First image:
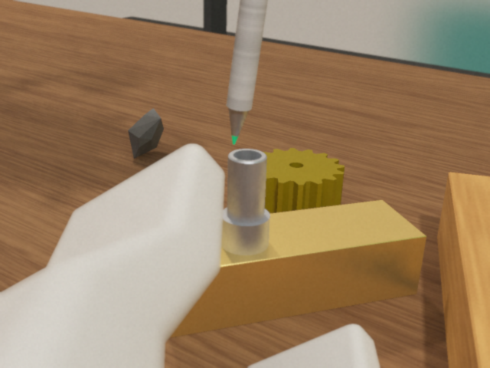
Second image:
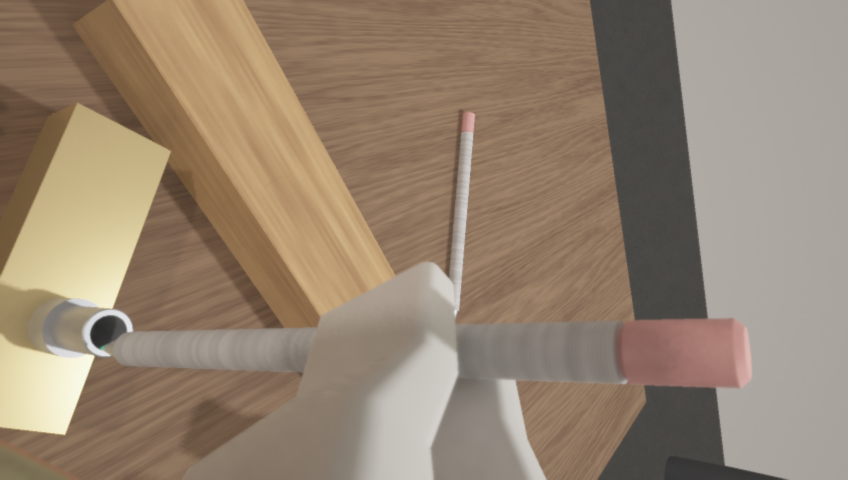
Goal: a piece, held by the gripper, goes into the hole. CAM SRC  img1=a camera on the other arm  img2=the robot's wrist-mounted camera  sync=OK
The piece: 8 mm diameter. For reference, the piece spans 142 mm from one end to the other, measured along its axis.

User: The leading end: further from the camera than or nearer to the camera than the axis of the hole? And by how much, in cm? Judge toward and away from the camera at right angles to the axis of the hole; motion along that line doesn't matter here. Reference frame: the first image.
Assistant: Further, 0.03 cm
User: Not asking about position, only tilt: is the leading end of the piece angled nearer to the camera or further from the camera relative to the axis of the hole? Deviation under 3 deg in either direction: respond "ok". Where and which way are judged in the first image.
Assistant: ok
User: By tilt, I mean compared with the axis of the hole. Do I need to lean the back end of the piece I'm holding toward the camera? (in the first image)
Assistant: No.
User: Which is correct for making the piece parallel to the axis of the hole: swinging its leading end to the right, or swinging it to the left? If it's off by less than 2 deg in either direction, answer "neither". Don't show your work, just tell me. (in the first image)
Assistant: Right
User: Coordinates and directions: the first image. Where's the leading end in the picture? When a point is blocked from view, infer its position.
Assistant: (233, 144)
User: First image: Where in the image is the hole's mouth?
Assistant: (247, 155)
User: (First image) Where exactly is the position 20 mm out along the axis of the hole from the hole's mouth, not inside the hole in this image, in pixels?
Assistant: (249, 95)
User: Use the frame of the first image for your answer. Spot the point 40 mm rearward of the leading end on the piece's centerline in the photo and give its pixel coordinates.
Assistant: (251, 18)
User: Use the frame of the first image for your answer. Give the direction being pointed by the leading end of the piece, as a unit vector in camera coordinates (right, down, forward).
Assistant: [-0.14, 0.89, 0.43]
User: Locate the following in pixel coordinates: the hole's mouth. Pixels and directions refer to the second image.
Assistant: (109, 332)
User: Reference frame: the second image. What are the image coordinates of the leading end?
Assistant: (102, 348)
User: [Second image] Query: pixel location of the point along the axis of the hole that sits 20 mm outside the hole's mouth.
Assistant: (145, 338)
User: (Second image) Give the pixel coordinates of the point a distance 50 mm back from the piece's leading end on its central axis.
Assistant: (232, 349)
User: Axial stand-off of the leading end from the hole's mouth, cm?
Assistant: 0.36 cm
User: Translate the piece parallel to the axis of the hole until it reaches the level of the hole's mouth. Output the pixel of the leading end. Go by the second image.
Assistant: (96, 347)
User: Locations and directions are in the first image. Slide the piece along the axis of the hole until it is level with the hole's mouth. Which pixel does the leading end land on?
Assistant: (233, 154)
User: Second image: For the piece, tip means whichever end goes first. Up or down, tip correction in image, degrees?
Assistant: Up 5°
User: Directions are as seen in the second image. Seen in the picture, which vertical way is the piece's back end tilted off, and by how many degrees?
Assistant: Up, 5°
